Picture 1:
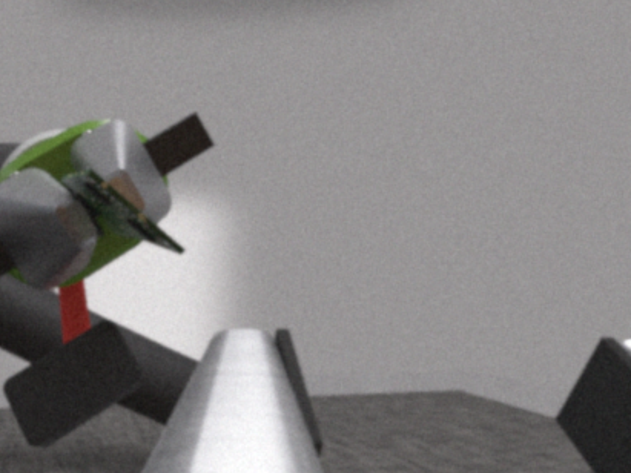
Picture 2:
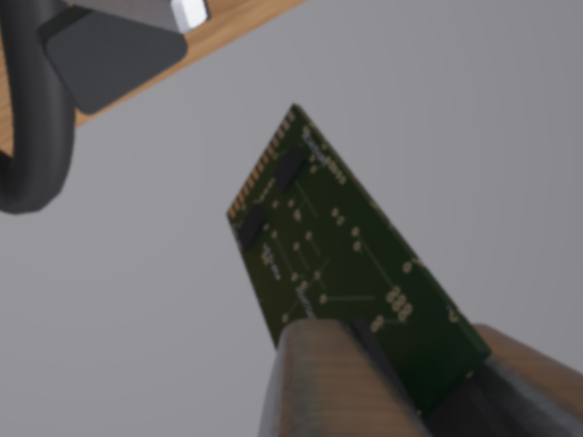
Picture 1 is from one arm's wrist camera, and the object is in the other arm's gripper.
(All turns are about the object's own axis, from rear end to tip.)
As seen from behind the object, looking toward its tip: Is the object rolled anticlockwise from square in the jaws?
no
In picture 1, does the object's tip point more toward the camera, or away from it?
toward
